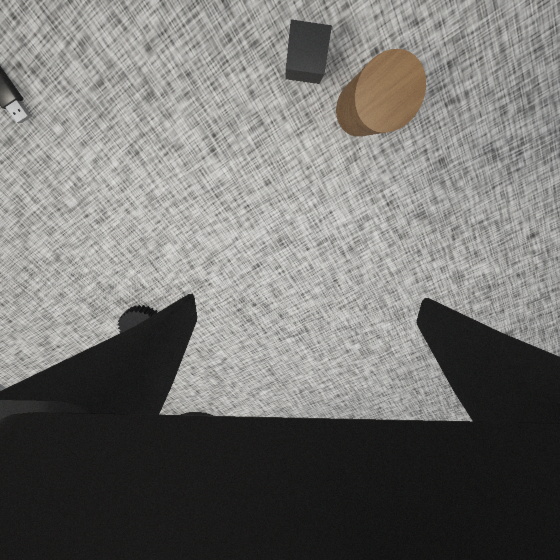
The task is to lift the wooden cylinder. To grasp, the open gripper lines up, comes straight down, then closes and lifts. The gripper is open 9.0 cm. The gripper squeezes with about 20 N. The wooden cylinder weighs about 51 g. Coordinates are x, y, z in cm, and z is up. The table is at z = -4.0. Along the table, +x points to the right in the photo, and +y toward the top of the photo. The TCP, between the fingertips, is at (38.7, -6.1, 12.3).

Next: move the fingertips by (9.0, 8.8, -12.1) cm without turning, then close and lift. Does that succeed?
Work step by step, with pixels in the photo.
Open fingertips: (368, 97) and (505, 99)
Their height above the table: 4.2 cm
Way in: a finger hits the wooden cylinder at (377, 100).
Answer: No
